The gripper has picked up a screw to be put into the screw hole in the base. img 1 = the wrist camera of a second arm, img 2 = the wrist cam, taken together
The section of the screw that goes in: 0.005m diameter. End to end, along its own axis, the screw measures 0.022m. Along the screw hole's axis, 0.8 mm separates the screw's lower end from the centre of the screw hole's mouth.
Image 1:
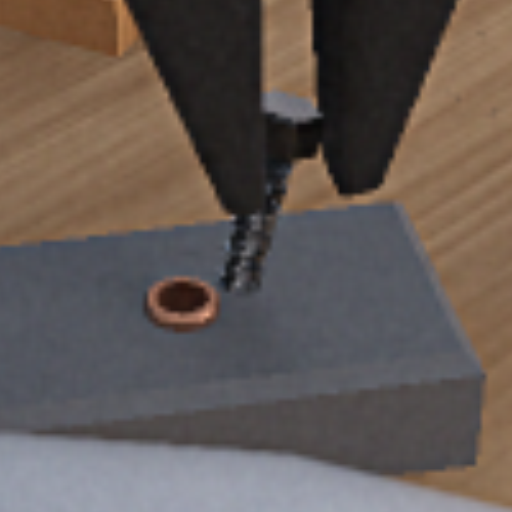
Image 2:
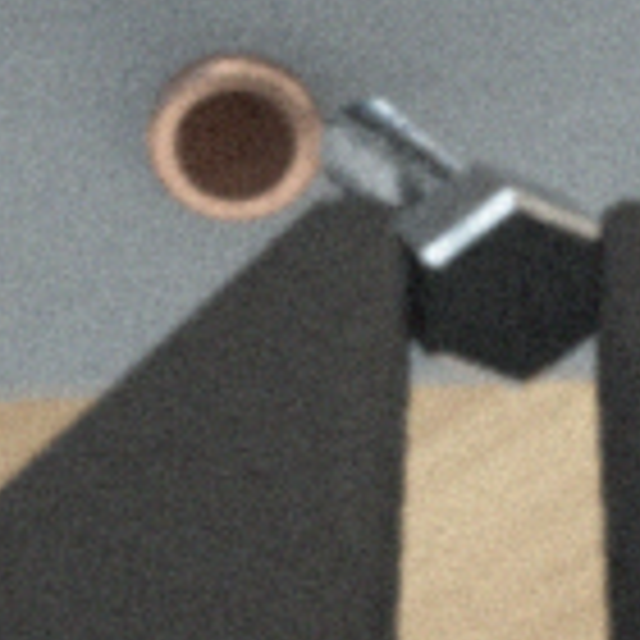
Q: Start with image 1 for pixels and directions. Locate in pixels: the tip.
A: (236, 284)

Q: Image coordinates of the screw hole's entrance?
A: (182, 297)

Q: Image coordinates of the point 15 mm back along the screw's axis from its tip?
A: (270, 164)

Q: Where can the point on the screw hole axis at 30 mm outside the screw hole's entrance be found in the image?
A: (184, 66)

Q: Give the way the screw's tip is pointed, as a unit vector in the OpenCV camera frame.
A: [-0.21, 0.86, 0.47]

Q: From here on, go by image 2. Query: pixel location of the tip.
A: (365, 146)

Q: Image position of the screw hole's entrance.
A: (234, 146)

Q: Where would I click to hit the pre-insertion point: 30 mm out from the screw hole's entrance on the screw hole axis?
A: (223, 465)

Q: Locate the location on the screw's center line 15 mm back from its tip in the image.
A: (463, 242)

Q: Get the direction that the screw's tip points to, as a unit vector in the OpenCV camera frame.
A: [-0.33, -0.26, 0.91]

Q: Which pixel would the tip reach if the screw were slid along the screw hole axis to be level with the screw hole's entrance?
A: (365, 140)

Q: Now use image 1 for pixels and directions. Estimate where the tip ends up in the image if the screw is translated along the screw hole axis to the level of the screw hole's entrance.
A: (236, 290)

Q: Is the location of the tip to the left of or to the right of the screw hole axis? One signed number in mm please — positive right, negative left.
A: 6.1

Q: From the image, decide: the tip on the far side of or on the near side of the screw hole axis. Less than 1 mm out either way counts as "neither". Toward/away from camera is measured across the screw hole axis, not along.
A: far side

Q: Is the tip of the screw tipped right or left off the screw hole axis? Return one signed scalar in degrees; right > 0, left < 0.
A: -13

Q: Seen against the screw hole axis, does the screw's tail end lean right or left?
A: right

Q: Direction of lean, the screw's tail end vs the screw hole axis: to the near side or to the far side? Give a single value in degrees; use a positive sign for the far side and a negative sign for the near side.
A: 10

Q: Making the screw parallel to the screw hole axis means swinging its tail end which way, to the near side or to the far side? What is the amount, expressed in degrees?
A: near side, 10°

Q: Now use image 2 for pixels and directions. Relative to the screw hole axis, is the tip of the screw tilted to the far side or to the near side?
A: far side

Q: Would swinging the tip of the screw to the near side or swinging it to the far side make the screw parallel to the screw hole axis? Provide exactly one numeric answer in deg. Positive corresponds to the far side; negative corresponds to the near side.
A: -7
